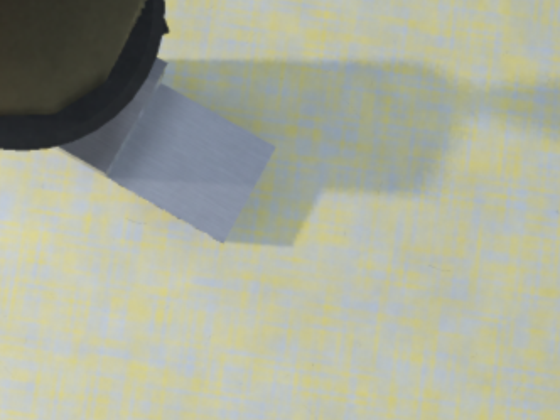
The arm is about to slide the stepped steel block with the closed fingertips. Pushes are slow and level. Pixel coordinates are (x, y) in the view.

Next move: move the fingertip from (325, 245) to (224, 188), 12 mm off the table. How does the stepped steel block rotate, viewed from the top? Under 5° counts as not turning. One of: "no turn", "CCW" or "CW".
no turn
